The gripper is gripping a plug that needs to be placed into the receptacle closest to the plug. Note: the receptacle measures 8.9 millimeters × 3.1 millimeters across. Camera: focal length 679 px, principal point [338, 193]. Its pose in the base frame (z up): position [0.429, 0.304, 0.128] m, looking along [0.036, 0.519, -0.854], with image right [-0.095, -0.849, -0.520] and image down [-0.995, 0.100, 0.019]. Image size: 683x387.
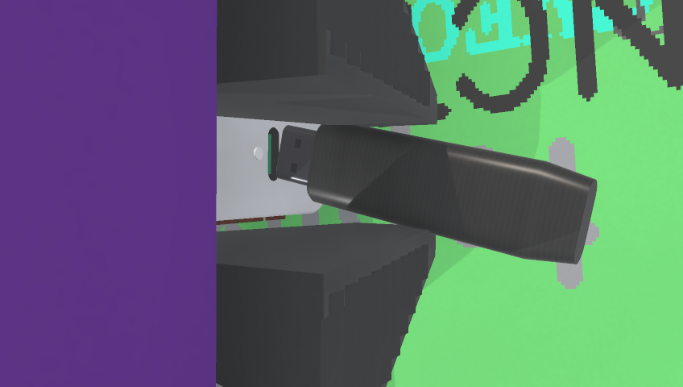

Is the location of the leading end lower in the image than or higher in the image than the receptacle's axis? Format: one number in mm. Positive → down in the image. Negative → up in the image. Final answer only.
0
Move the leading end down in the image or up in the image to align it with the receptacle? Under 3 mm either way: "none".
none
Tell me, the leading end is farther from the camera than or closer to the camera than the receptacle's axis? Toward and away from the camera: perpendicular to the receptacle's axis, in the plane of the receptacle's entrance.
closer
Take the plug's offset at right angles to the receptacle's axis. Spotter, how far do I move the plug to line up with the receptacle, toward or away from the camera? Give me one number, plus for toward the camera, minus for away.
-7 mm
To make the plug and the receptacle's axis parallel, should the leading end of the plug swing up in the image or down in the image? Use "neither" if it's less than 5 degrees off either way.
down
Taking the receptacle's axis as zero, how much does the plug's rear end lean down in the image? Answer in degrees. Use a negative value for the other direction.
11
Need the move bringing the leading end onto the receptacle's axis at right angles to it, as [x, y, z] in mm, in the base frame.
[-0.1, 0.0, -7.0]
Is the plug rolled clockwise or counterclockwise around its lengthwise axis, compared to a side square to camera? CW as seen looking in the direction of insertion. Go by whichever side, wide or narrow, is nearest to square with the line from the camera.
counterclockwise
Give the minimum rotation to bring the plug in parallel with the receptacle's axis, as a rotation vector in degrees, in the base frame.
[1, 0, 11]
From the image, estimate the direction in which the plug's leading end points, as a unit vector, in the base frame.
[0.31, 0.95, -0.01]
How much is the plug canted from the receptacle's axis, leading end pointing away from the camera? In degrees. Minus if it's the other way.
1
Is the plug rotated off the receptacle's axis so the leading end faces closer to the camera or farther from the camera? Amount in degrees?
farther, 1 degree
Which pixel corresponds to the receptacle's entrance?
[273, 154]
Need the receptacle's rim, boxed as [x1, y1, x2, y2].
[267, 127, 279, 180]
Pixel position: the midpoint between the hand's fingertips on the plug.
[395, 175]
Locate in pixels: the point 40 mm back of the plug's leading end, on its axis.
[542, 212]
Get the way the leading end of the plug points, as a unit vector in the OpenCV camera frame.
[-0.83, -0.21, 0.51]
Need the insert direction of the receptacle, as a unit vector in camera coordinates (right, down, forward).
[-0.85, -0.02, 0.52]
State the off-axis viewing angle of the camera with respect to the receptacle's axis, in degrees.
53 degrees
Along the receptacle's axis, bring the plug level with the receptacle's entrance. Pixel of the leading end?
[247, 152]
